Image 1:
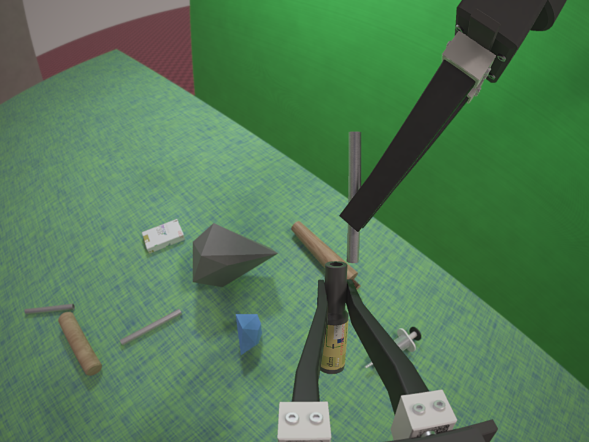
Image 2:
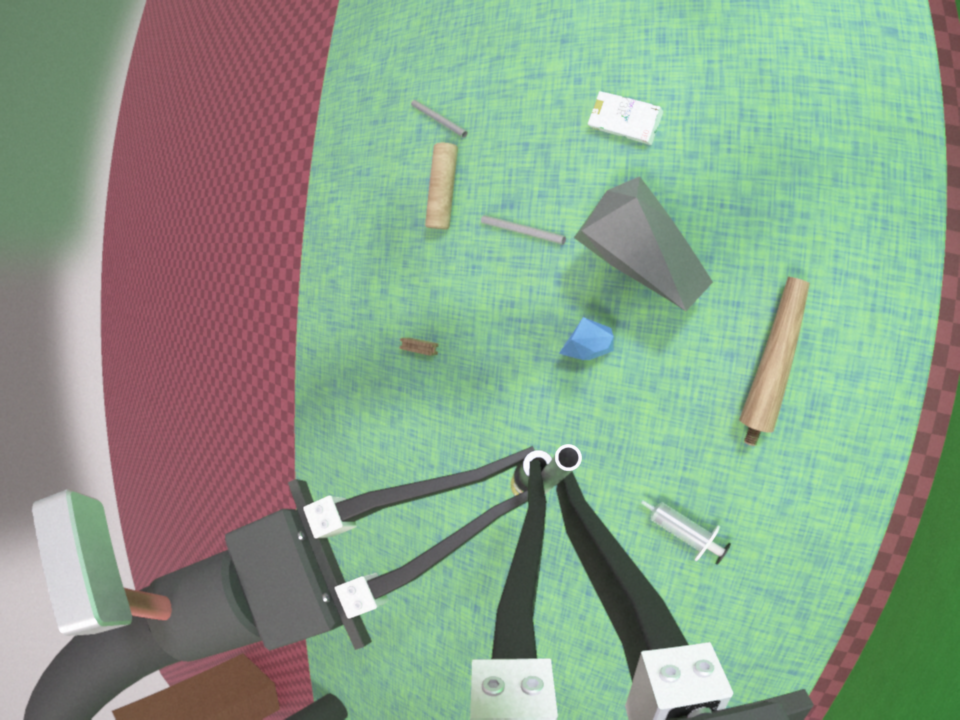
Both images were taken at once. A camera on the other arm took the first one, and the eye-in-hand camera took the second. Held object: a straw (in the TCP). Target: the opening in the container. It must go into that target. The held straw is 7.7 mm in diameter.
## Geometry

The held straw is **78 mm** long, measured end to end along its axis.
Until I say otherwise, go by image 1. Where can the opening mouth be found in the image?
(336, 264)

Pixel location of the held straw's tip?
(352, 261)

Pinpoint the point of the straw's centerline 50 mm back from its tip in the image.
(355, 179)

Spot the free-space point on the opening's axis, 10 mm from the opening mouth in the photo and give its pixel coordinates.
(336, 248)

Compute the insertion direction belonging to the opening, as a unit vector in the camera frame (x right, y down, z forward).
[0.00, 0.99, 0.16]

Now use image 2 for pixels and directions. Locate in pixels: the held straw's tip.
(541, 486)

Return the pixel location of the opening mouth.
(538, 465)

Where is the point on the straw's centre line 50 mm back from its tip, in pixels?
(556, 470)

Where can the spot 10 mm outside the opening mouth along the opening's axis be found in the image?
(540, 461)

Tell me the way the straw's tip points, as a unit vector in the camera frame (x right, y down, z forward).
[0.00, 0.36, 0.93]

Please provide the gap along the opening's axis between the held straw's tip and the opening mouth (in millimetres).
2.8 mm

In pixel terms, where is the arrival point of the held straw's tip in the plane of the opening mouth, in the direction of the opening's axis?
(540, 487)

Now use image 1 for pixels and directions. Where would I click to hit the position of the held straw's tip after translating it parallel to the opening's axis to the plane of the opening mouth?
(352, 265)

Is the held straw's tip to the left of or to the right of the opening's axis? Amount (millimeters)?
right, 10.1 mm

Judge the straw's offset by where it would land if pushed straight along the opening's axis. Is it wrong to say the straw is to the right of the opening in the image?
No

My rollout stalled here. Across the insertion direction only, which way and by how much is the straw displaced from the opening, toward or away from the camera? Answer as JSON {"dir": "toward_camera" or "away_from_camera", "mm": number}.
{"dir": "toward_camera", "mm": 2.1}

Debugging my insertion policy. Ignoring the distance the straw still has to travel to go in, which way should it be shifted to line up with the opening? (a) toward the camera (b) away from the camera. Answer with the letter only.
b

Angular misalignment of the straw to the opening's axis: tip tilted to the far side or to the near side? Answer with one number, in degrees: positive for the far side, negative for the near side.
0

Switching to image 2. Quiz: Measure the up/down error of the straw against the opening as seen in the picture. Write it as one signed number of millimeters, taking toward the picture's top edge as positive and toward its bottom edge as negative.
-10.3 mm

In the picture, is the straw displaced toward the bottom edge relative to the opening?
Yes
